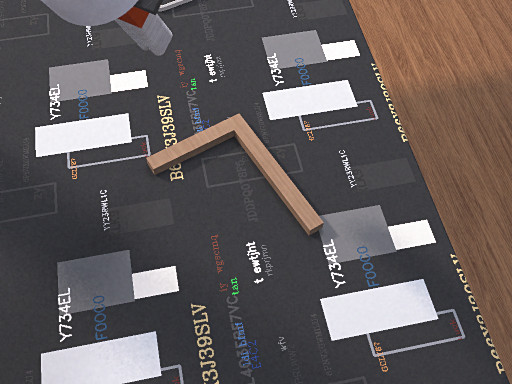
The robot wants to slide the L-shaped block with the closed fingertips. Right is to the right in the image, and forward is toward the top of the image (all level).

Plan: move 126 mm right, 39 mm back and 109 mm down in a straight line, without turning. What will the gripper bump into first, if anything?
Nothing
